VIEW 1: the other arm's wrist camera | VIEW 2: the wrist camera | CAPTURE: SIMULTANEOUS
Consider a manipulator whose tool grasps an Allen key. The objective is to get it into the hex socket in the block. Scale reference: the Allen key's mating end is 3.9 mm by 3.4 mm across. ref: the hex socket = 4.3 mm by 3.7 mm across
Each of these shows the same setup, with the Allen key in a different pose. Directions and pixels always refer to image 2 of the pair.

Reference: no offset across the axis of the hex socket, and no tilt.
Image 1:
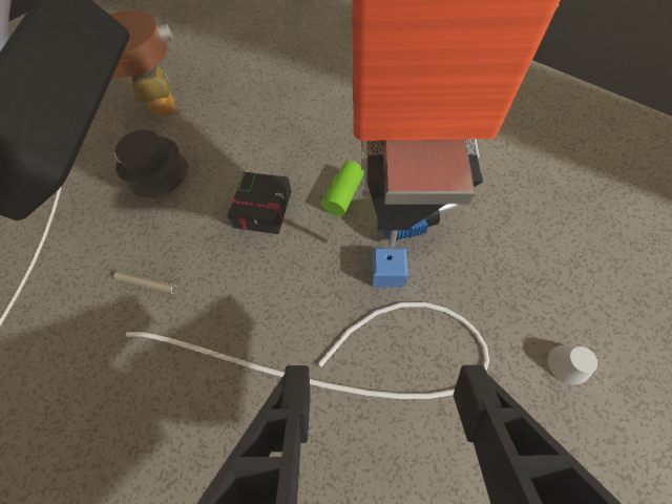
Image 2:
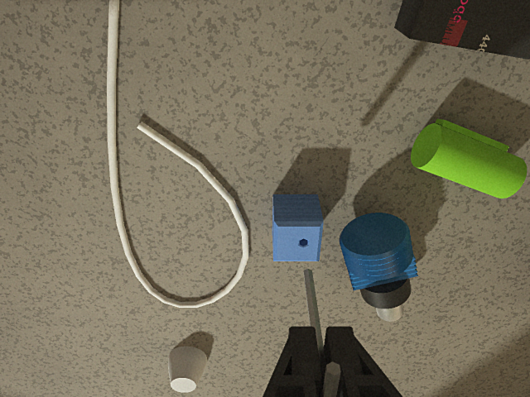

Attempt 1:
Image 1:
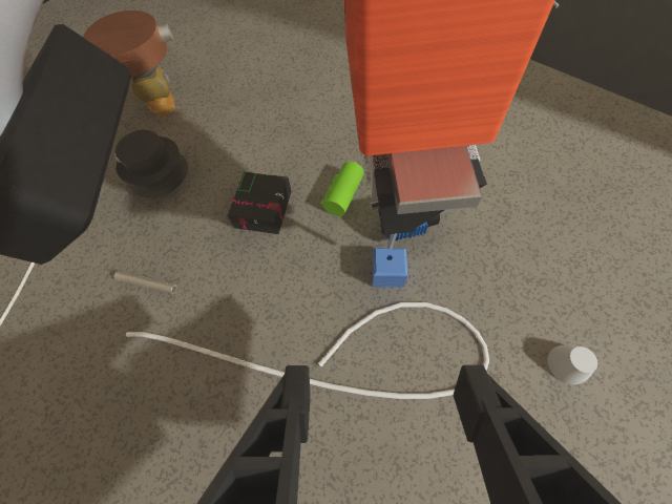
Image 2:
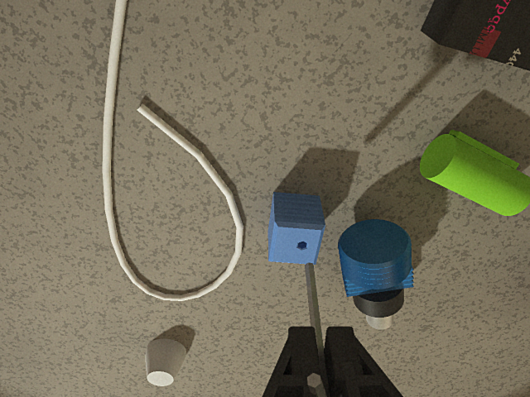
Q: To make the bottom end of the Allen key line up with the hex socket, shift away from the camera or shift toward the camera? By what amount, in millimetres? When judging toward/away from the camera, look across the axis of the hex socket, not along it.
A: Away, 0.3 mm
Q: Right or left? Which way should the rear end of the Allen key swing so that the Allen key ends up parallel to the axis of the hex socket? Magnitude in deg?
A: Right, 1.0 degrees
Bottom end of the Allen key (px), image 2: (309, 265)
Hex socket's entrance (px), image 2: (302, 245)

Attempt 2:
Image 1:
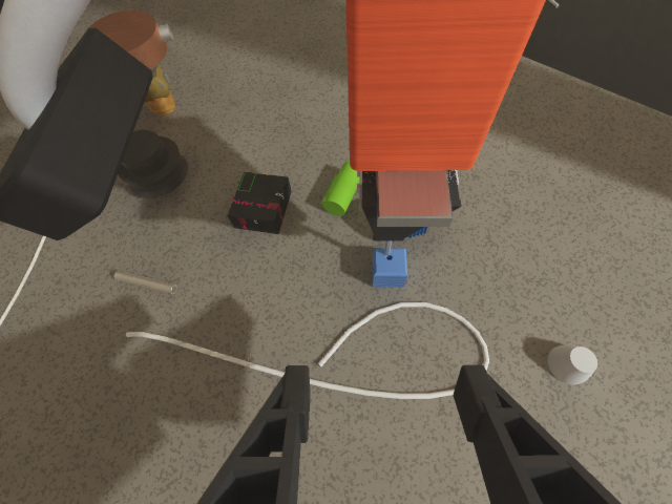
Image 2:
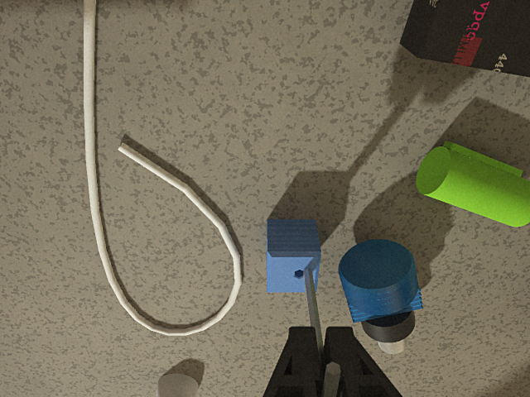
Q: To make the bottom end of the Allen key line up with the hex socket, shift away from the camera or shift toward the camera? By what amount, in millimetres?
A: Away, 1.0 mm
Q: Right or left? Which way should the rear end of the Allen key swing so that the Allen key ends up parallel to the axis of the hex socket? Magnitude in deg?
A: 0.0 degrees
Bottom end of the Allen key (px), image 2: (307, 271)
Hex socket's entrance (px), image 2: (299, 274)

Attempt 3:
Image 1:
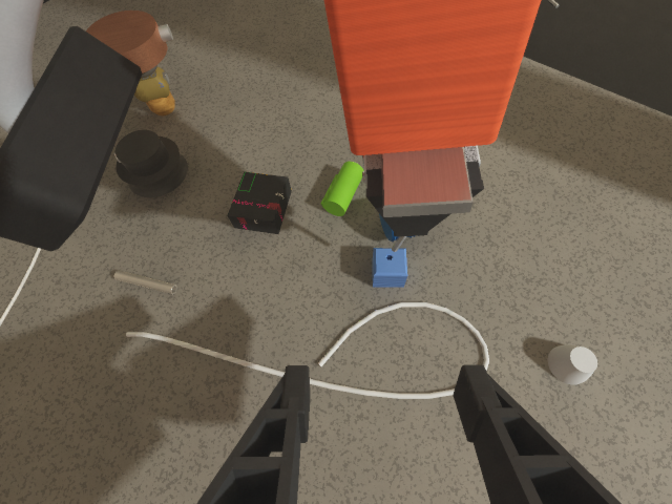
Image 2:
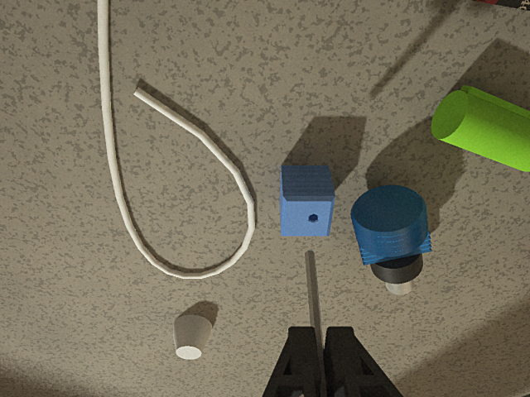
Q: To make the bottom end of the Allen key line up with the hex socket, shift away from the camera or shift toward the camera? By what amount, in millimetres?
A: Toward, 1.0 mm
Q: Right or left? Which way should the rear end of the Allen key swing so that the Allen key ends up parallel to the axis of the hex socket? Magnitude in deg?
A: Right, 2.0 degrees
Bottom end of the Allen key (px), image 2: (309, 252)
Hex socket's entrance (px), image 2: (313, 218)
